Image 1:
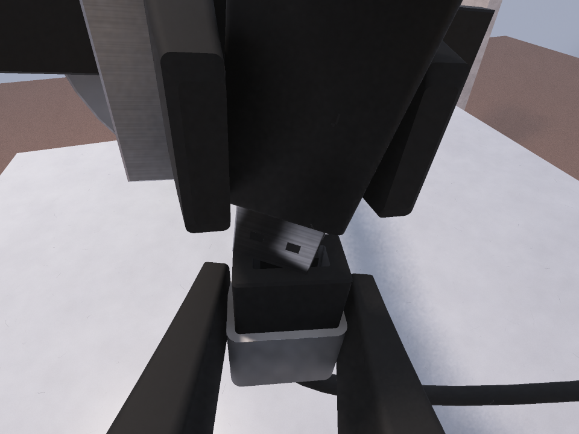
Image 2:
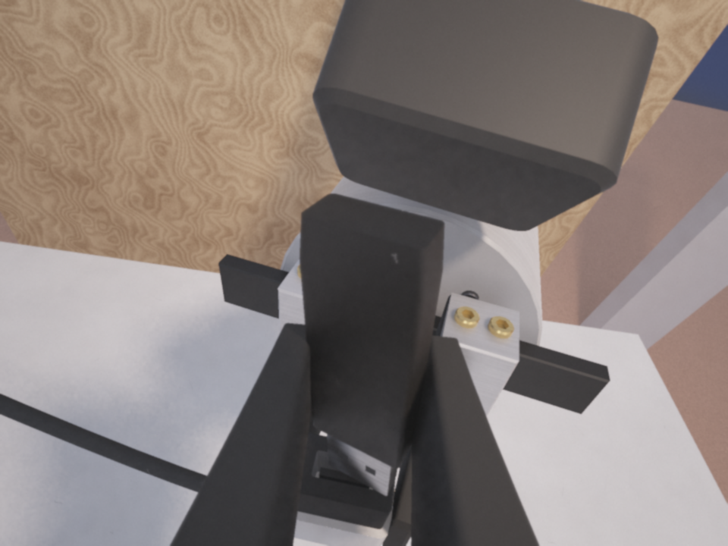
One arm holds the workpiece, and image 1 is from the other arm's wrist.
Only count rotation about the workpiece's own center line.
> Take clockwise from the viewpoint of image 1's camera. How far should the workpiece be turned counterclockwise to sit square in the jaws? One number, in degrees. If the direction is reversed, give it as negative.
25
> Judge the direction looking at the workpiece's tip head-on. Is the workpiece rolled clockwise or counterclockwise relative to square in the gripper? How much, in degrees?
Counterclockwise, 25°
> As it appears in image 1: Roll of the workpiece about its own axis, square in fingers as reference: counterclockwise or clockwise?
Clockwise
